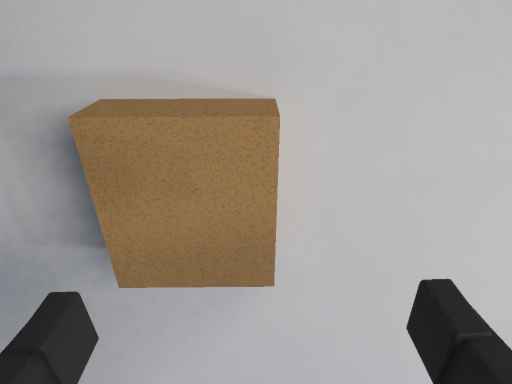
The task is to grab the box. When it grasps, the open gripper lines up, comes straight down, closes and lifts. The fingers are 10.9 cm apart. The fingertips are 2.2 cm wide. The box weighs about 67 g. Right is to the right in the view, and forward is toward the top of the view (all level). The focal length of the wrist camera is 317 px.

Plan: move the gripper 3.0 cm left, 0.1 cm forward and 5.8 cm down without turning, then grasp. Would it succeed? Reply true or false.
true

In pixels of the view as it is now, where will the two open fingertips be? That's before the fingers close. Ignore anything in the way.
[82, 218] and [300, 210]

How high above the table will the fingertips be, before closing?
2.9 cm

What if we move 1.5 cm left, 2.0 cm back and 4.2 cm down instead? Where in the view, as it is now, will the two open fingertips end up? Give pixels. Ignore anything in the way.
[108, 271] and [332, 263]

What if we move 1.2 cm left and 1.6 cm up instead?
[24, 362] and [395, 350]

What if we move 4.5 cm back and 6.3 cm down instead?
[158, 278] and [345, 271]

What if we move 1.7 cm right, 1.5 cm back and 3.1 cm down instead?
[167, 281] and [410, 272]

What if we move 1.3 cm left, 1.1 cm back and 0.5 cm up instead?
[54, 350] and [371, 339]

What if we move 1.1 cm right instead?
[124, 315] and [445, 305]

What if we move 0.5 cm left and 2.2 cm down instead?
[102, 270] and [375, 261]
